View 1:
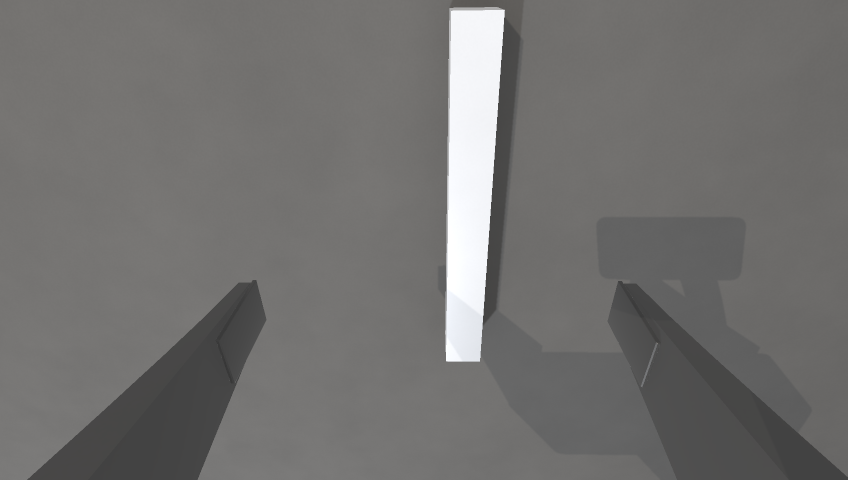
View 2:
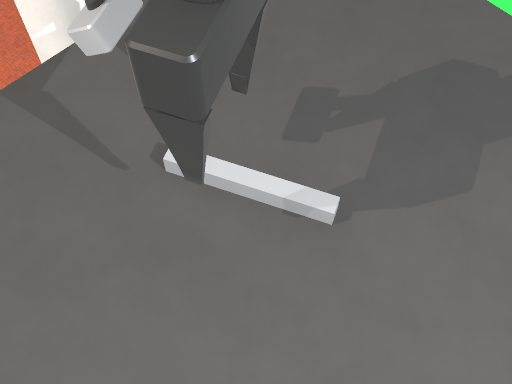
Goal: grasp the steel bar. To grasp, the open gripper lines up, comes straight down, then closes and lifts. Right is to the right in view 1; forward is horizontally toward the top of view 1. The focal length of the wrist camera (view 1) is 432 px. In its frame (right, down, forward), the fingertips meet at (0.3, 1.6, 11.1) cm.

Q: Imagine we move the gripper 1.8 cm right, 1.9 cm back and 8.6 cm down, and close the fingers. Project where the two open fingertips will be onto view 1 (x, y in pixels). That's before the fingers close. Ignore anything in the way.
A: (376, 214) and (576, 214)

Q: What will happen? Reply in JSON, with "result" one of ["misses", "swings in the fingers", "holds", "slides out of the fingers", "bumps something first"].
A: {"result": "holds"}
